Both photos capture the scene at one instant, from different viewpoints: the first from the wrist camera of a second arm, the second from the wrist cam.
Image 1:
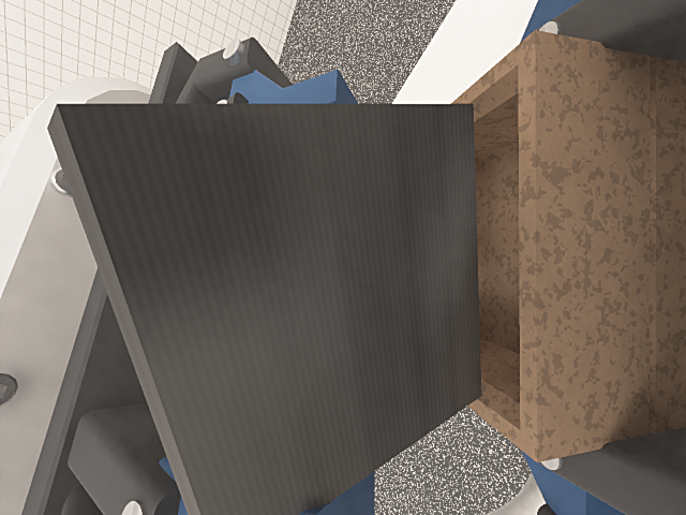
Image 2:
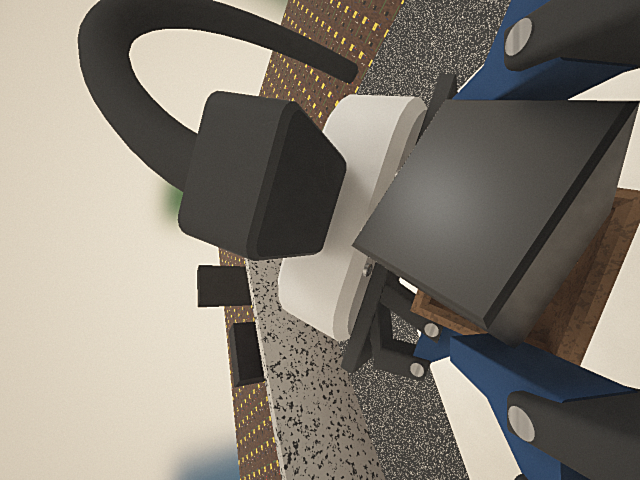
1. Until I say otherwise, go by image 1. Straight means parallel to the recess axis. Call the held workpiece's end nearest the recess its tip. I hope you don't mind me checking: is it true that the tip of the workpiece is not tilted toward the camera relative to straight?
Yes
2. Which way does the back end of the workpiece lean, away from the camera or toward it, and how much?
Toward the camera, 15 degrees.
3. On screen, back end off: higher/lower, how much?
Lower, 12°
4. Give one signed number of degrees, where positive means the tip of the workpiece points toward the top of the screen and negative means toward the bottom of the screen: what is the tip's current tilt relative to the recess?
12
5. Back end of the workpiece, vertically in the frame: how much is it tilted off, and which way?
12°, down
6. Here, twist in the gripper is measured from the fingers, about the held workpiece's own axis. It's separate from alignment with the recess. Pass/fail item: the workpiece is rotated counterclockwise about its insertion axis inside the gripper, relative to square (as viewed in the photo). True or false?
False
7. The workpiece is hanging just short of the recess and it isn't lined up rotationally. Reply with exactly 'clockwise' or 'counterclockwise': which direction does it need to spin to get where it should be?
counterclockwise
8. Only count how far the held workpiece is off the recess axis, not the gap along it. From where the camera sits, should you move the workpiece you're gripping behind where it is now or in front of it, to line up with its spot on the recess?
Behind
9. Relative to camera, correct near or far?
Far
